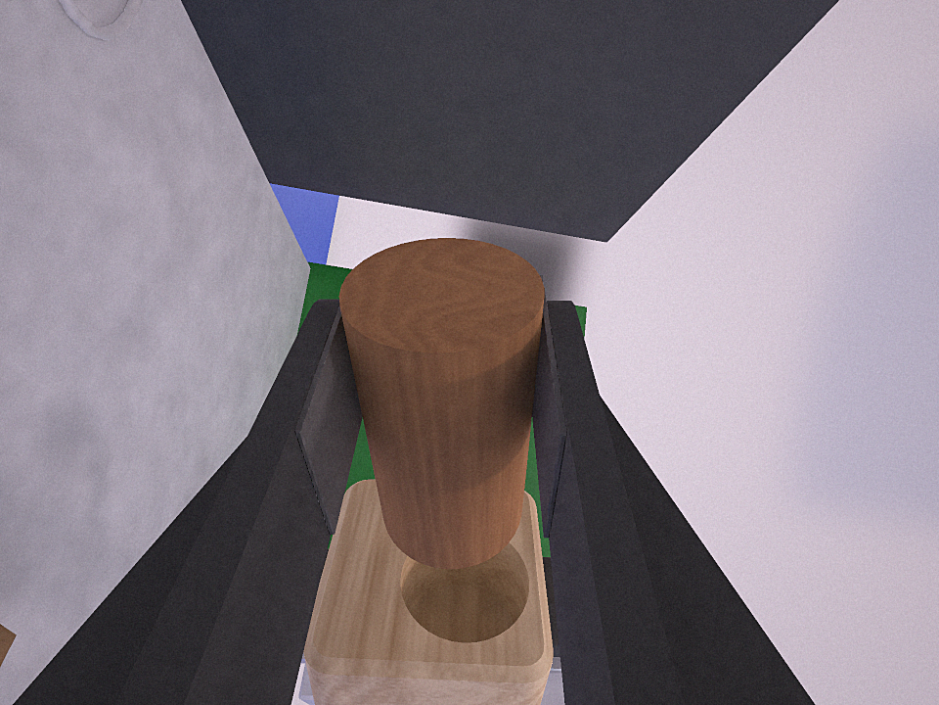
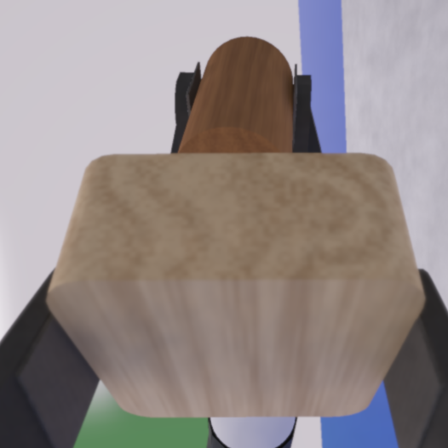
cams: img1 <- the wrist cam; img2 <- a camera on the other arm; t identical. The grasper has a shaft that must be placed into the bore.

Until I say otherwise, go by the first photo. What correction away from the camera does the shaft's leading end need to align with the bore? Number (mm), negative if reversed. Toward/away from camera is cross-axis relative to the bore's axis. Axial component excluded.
-0.6
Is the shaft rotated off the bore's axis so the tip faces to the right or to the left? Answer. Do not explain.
right
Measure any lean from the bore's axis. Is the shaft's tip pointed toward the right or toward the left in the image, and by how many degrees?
Toward the right, 3°
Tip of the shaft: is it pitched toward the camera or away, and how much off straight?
Away, 8°
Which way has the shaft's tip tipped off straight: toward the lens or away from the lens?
Away from the lens, by 8°.
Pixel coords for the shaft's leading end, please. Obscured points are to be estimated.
(452, 502)
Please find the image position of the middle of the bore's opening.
(465, 578)
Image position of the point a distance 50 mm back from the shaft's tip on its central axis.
(442, 289)
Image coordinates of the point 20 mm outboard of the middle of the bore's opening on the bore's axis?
(470, 517)
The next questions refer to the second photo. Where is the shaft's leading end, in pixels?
(232, 182)
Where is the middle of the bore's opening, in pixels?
(210, 263)
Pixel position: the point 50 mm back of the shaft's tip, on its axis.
(248, 86)
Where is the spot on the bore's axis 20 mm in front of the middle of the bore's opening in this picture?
(215, 195)
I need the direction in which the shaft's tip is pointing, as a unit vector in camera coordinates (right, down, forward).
[-0.06, 0.76, -0.65]
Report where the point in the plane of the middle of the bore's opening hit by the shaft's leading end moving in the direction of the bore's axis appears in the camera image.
(229, 261)
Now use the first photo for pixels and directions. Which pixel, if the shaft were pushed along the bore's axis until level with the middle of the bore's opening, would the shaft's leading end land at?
(448, 574)
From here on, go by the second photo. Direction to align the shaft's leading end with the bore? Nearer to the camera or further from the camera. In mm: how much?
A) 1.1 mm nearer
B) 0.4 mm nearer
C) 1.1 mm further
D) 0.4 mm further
C
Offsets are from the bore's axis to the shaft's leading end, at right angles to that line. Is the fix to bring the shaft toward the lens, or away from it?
Away from the lens, 1.1 mm.
